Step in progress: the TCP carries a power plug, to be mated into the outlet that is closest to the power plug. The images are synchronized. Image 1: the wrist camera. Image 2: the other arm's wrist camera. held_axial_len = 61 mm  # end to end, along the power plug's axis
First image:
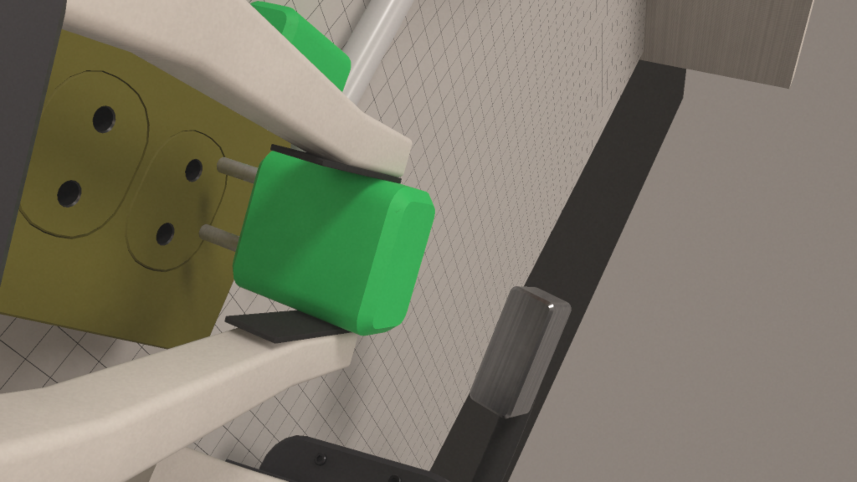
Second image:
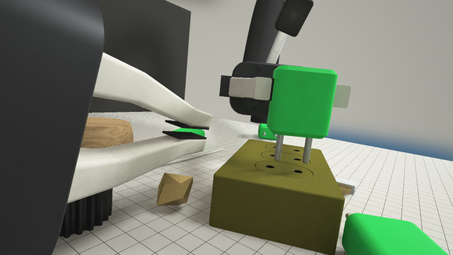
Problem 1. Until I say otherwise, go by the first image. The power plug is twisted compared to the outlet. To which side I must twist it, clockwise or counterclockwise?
Clockwise

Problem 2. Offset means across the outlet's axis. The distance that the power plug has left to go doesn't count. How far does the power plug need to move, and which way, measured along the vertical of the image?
4 mm toward the bottom

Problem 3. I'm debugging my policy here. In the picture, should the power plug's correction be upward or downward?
Downward

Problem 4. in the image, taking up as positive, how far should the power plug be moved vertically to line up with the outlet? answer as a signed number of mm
-4 mm

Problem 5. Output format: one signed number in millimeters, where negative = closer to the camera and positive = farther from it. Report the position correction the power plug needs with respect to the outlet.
-4

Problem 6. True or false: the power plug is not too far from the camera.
False
